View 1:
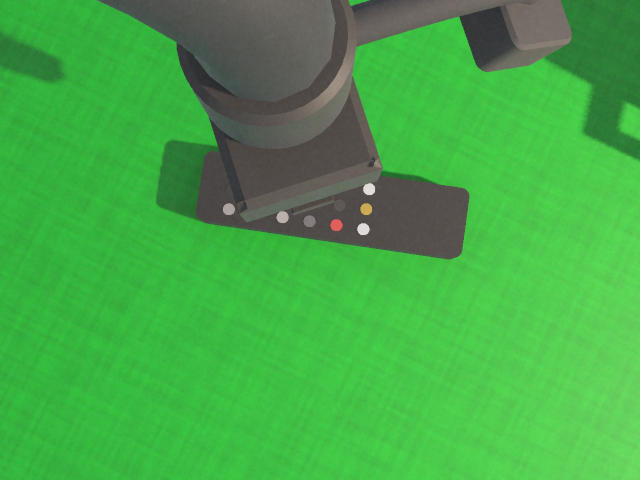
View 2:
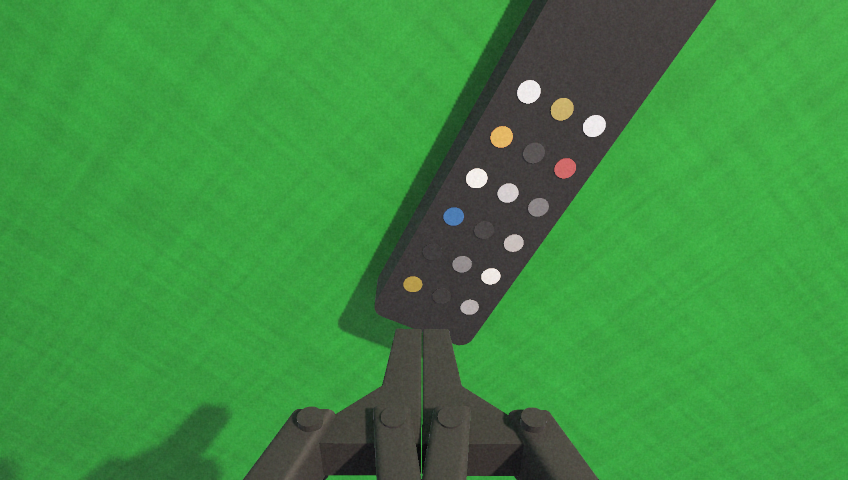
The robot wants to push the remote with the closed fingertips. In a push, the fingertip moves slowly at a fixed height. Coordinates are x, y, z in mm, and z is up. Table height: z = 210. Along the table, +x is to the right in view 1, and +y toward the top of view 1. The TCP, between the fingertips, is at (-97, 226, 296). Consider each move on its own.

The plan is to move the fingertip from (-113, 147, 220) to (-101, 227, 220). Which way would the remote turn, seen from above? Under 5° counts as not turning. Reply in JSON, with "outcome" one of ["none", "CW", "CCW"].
{"outcome": "CW"}

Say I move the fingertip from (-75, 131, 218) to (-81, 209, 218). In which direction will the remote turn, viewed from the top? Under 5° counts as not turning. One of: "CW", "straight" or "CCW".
CW

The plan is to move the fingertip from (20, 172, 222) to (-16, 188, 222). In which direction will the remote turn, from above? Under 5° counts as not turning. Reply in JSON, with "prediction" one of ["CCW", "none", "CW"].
{"prediction": "none"}

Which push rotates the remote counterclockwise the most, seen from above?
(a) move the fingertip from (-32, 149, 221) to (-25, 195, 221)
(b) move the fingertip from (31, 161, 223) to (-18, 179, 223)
(a)

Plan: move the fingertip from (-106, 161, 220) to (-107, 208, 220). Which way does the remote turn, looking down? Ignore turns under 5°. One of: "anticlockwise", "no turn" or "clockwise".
clockwise

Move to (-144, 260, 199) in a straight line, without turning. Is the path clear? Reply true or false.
false

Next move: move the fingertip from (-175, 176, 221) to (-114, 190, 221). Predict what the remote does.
It slides, and turns clockwise by about 10° (seen from above).

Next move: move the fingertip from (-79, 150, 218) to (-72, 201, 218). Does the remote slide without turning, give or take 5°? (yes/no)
yes
